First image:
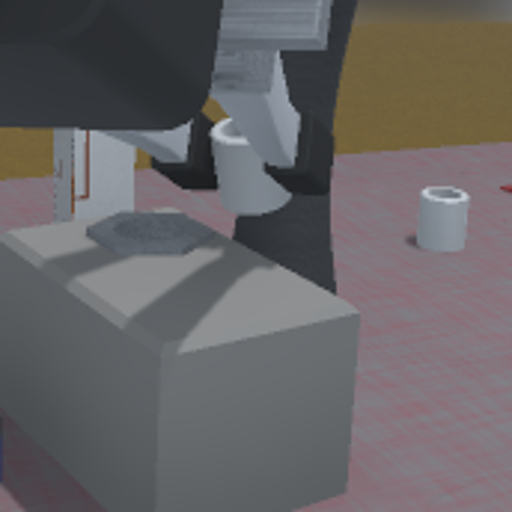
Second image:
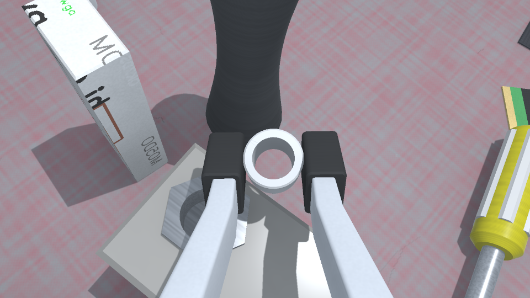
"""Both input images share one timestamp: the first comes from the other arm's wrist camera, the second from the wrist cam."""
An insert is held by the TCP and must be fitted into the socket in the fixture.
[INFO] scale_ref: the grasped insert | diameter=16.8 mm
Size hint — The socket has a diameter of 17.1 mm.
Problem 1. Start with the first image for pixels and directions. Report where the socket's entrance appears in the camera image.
(150, 229)

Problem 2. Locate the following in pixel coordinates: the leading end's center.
(256, 198)

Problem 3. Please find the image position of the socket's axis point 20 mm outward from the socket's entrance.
(153, 146)

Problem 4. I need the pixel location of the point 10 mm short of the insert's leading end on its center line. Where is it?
(250, 160)

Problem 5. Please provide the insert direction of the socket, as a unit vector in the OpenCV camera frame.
[-0.07, 0.96, 0.27]

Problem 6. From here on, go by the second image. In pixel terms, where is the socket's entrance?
(207, 214)

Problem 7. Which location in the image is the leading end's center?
(273, 167)

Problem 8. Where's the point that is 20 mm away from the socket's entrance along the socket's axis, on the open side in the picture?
(203, 196)

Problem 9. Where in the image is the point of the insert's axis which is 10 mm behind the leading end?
(273, 162)

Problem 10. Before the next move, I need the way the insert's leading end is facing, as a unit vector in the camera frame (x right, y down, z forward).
[0.02, 0.18, 0.98]

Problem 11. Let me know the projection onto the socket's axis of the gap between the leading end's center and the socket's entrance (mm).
6.9

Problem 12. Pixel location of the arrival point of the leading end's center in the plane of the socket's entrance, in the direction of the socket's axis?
(271, 174)

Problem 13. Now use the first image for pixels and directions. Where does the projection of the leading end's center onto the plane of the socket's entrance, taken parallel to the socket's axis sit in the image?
(254, 225)

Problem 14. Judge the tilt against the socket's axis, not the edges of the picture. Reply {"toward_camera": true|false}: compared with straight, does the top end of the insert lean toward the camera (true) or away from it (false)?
{"toward_camera": true}

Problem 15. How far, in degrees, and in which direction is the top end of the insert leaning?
10° to the left

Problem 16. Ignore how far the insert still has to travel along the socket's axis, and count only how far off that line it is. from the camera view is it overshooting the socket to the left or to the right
to the right

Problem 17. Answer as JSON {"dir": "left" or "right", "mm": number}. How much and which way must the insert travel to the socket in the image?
{"dir": "left", "mm": 24.3}

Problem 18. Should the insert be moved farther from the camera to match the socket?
No

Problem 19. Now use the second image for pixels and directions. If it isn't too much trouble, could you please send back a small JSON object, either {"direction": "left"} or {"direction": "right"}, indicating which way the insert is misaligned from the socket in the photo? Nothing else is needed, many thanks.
{"direction": "right"}

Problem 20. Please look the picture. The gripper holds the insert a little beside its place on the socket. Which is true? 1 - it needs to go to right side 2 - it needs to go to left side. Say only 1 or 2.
2

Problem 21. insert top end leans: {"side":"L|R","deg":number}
{"side":"L","deg":5}

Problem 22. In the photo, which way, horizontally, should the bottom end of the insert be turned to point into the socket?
Left
